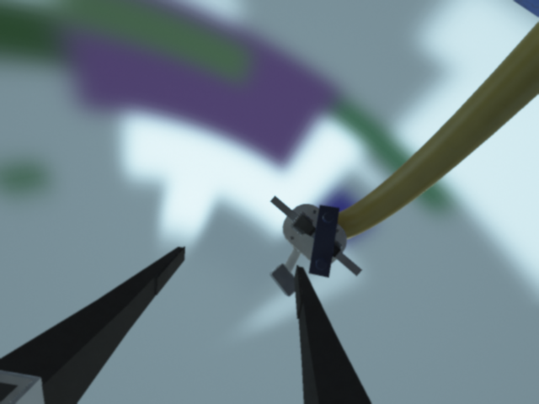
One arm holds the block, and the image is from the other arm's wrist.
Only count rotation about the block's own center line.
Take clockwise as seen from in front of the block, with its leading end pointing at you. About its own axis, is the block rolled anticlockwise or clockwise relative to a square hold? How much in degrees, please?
Anticlockwise, 31°

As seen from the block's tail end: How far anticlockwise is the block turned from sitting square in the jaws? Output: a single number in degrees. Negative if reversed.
-31
